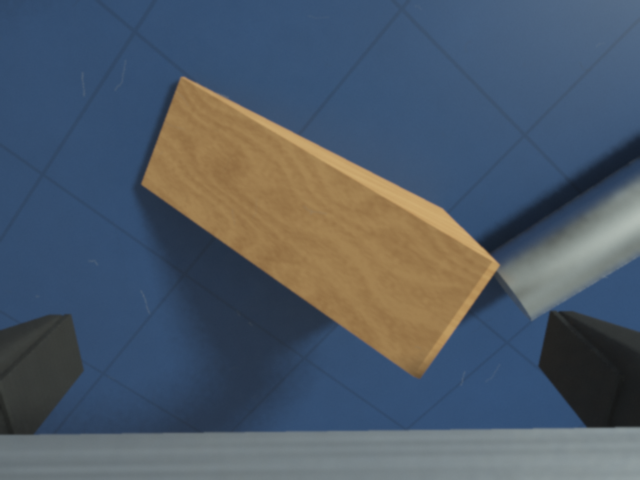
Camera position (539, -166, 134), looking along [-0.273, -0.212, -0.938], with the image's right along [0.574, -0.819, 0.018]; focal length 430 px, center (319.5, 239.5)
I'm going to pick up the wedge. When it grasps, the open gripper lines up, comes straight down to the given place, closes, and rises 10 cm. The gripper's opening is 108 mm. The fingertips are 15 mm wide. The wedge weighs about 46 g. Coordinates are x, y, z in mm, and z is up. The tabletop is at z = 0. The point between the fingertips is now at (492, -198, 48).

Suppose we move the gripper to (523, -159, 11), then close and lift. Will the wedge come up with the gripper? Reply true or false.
false
